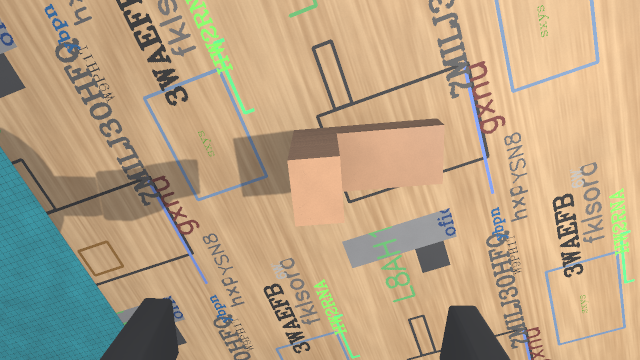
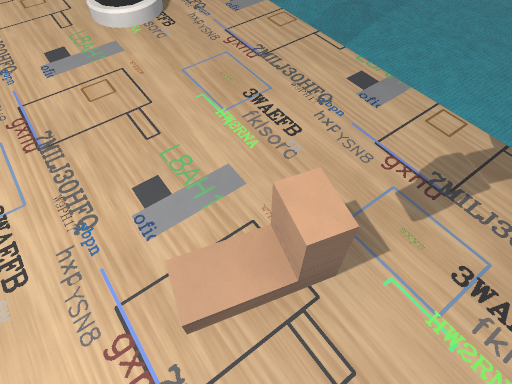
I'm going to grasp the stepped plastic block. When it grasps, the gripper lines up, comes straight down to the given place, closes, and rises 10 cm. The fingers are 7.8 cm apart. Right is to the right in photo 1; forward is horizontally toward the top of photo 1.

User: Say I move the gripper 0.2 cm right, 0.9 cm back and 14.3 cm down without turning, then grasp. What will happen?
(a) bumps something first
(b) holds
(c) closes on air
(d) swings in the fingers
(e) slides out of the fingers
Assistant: b

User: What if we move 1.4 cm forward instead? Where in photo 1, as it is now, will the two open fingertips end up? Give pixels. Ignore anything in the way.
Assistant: [167, 289] and [448, 296]

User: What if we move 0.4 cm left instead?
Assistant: [162, 327] and [431, 333]
